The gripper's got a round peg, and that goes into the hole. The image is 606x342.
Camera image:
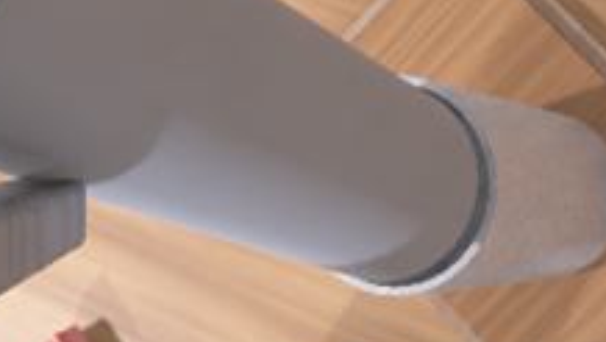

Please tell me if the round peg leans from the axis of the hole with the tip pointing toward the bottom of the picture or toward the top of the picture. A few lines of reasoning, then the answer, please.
Tip at (383, 182)
50 mm back along its center line: (239, 116)
If it were straight, that would be at (236, 171)
The difference has a component of 55.4 px toward the top of the picture
At about 7.83 px/mm, that's 55.4 / 7.83 = 7.1 mm
Its rear end leans asin(7.1 / 50) = 8° that way, so its tip points toward the bottom of the picture
=> down

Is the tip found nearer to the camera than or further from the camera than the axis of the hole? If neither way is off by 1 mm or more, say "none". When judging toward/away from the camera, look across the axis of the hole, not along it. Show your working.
Tip at (383, 182), hole at (391, 184)
Gap along the axis ≈ 10.3 mm
Pushed straight in, it lands at (407, 184)
Its miss has a component of 15.4 px nearer to the camera
Scale that way ≈ 5.68 px/mm
Offset = 15.4 / 5.68 = 2.7 mm
=> nearer

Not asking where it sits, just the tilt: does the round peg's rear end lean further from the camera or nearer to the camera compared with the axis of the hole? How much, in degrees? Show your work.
Tip at (383, 182)
50 mm back along its center line: (239, 116)
If it were straight, that would be at (236, 171)
The difference has a component of 2.8 px further from the camera
At about 6.89 px/mm, that's 2.8 / 6.89 = 0.4 mm
Its rear end leans asin(0.4 / 50) = 0° that way
=> 0 degrees

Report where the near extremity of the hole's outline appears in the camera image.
(489, 191)

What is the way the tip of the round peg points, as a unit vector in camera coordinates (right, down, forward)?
[0.43, 0.28, 0.86]
